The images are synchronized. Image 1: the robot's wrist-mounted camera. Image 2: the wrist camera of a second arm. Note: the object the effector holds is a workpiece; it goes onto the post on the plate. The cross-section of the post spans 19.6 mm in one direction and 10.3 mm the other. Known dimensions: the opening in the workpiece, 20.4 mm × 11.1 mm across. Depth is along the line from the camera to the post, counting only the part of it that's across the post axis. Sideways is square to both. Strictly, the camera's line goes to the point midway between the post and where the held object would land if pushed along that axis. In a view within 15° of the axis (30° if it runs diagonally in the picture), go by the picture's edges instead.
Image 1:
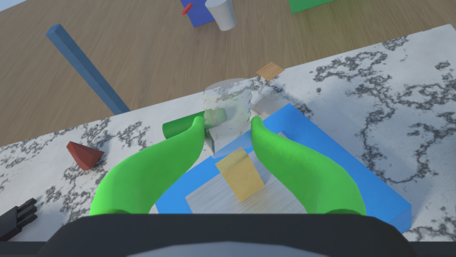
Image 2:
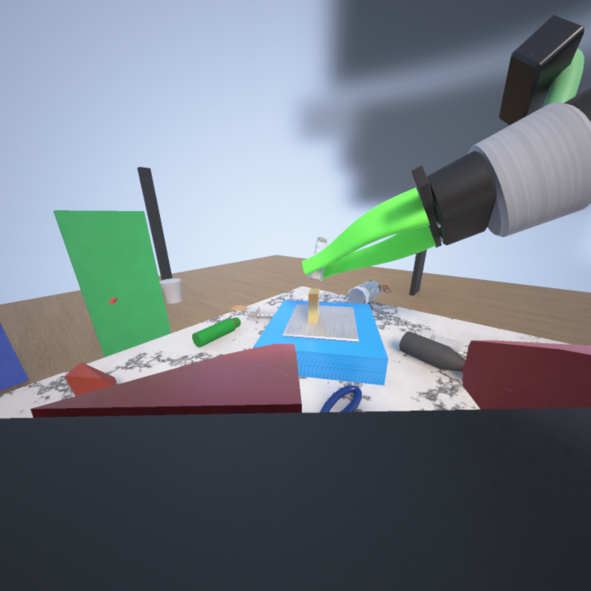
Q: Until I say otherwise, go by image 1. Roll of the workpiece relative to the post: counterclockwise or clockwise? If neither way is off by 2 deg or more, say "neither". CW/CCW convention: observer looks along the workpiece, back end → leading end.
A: Clockwise
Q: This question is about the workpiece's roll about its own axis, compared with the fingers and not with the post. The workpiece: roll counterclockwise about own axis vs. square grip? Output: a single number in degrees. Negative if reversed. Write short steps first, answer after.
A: Across its leading end, its midline runs from x=208, y=150 to x=246, y=138
Square in the fingers, that would run from x=207, y=144 to x=248, y=144
So it's rolled about 22° counterclockwise
=> 22
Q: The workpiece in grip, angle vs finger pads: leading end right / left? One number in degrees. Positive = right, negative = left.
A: 0
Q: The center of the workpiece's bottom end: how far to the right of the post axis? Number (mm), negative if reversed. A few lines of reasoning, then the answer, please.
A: Leading end at x=228, y=144, post at x=231, y=160
Gap along the axis ≈ 12.6 mm
Pushed straight on, it lands at x=235, y=157
Its miss has a component of 4.7 px right
Scale that way ≈ 1.65 px/mm
Offset = 4.7 / 1.65 = 2.8 mm
=> 2.8
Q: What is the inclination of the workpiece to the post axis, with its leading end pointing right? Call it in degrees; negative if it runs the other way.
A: -19
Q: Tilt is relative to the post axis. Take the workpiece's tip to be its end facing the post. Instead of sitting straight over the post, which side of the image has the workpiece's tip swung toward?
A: Left
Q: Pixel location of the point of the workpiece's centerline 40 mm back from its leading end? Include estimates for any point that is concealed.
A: x=228, y=91
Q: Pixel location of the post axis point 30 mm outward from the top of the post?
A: x=212, y=128
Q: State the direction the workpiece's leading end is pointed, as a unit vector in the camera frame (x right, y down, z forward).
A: [0.00, 0.70, 0.72]
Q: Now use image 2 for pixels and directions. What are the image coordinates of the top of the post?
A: x=314, y=291
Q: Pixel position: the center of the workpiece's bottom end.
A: x=314, y=279
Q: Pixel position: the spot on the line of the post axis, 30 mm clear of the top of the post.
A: x=314, y=263
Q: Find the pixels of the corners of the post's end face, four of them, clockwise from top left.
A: x=310, y=288, x=319, y=288, x=318, y=294, x=308, y=293
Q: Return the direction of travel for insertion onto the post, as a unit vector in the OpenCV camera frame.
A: [0.02, 0.94, 0.35]
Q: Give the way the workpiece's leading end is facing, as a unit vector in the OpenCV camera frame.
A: [-0.20, 0.98, 0.06]
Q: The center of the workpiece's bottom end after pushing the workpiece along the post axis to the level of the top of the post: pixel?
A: x=314, y=290
